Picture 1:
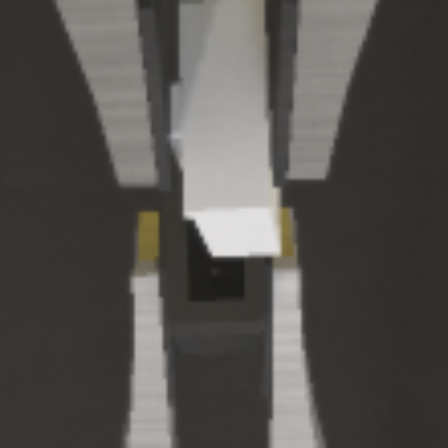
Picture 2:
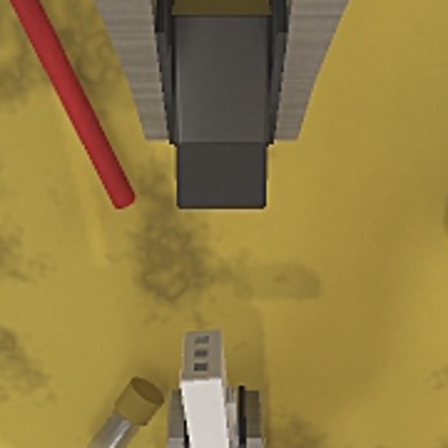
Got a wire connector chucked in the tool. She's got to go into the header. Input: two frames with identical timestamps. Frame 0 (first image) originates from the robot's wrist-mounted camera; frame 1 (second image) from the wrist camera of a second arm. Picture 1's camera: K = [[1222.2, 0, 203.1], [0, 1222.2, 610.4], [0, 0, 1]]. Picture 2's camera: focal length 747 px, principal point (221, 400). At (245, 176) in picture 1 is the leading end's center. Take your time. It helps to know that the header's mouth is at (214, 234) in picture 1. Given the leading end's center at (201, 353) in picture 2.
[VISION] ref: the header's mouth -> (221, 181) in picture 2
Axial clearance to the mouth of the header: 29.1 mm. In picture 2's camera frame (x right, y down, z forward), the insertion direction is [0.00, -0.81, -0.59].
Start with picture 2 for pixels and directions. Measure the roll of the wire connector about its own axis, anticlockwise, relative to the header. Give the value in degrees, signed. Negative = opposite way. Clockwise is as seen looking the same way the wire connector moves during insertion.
0
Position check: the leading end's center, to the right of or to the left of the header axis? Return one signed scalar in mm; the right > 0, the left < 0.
-3
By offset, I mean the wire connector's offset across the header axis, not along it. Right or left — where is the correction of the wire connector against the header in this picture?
Right
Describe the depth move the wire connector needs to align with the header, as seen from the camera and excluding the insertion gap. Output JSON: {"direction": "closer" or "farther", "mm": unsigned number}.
{"direction": "farther", "mm": 2}
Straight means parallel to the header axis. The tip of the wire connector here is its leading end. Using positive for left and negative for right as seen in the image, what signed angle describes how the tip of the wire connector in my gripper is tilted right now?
6°
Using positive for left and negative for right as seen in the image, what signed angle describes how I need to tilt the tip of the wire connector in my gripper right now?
-6°
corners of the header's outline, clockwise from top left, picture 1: (183, 169), (241, 167), (244, 299), (187, 301)
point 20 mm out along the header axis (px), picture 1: (211, 186)
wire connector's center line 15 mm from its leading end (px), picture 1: (229, 124)
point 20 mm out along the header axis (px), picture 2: (221, 300)
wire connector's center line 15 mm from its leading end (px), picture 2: (210, 422)
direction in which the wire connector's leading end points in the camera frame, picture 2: [-0.10, -0.80, -0.59]
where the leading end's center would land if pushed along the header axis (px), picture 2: (198, 186)
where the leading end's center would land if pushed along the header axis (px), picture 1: (242, 249)
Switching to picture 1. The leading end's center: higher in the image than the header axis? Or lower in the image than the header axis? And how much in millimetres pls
lower, 2 mm
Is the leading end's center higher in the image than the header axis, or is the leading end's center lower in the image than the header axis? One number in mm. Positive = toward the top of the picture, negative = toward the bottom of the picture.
-2
